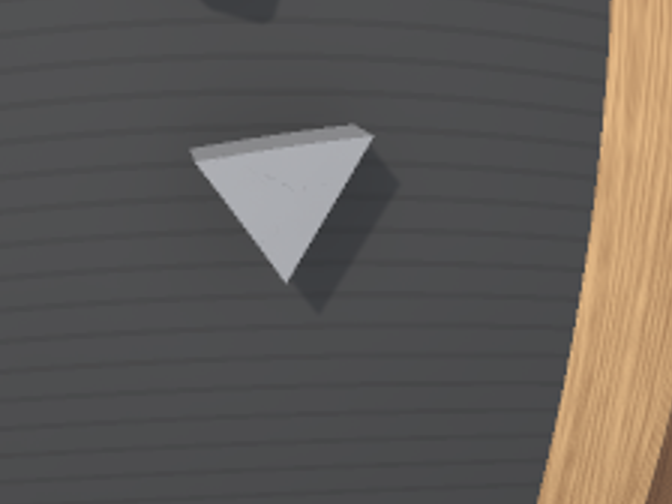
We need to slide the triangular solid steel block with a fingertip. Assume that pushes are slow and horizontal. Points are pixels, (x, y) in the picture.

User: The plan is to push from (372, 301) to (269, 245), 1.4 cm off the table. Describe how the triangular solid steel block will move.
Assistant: It slides, and turns clockwise by about 30° (seen from above).

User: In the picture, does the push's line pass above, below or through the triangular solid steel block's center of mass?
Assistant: Below it

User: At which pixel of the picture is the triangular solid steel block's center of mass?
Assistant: (279, 185)
